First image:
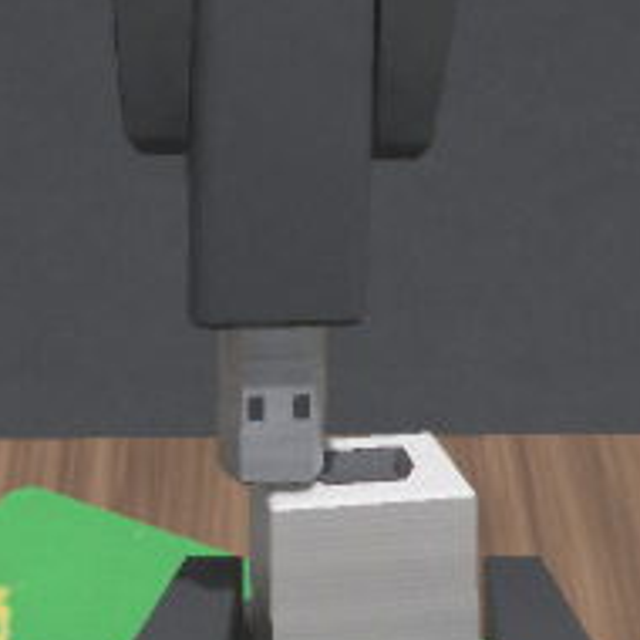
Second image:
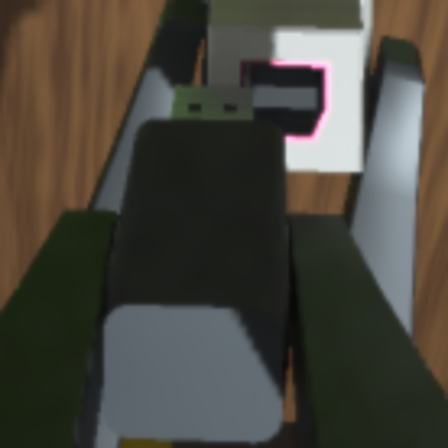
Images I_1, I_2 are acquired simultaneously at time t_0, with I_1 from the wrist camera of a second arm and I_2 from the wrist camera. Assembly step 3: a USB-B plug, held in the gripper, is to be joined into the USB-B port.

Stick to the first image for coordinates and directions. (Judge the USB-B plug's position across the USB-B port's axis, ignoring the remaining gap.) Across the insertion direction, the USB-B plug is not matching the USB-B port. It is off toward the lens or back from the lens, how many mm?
Toward the lens, 2.9 mm.
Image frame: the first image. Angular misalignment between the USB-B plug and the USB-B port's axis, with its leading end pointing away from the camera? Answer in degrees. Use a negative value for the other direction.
-1.3
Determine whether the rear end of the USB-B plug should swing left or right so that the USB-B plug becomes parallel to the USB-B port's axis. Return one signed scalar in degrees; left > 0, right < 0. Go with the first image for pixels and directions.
1.2
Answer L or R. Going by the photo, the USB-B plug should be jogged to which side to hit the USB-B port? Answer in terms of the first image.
R
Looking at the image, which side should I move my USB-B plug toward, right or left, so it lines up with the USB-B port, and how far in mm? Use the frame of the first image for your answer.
Right, 6.8 mm
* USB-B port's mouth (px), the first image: x=357, y=465
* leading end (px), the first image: x=271, y=469
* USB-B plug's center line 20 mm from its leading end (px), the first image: x=275, y=211
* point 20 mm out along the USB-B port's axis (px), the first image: x=355, y=215
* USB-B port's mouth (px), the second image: x=284, y=100
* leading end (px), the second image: x=214, y=120
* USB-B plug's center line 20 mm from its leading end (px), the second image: x=206, y=214
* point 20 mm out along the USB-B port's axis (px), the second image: x=281, y=195
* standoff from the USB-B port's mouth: 0.8 mm
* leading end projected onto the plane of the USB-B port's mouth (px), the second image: x=214, y=116
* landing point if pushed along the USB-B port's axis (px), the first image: x=271, y=480
